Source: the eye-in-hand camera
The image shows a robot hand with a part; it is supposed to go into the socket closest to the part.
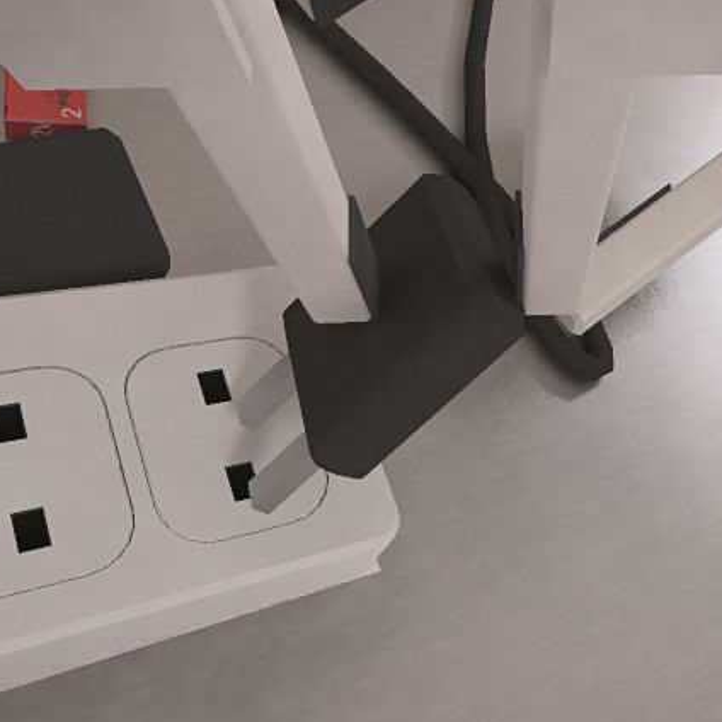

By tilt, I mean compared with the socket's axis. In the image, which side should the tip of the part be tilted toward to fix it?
Right
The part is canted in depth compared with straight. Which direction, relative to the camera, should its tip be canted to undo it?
Away from the camera
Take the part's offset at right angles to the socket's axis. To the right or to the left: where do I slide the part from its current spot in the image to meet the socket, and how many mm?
To the left, 5.9 mm
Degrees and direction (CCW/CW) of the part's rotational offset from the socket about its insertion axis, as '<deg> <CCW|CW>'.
18 CW
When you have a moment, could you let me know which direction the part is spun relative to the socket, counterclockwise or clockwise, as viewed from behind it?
Clockwise
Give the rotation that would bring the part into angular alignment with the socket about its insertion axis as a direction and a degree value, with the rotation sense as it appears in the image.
anticlockwise 18 deg
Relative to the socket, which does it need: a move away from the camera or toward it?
away
